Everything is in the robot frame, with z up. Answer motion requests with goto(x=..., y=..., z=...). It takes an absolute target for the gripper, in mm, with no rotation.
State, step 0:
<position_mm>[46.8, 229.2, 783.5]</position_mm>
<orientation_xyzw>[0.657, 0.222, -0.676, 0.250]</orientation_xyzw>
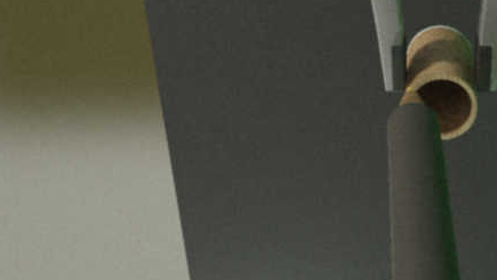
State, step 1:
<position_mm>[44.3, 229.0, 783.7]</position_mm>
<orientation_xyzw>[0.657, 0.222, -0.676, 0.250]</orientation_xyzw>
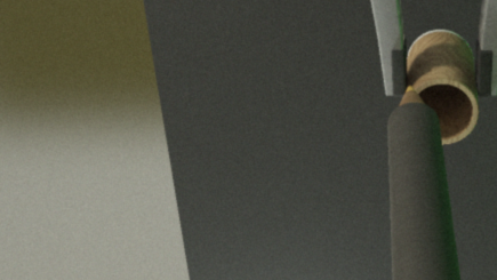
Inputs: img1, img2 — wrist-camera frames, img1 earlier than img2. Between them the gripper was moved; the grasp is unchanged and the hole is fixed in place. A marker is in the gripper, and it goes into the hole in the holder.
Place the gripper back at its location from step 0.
goto(x=46.8, y=229.2, z=783.5)
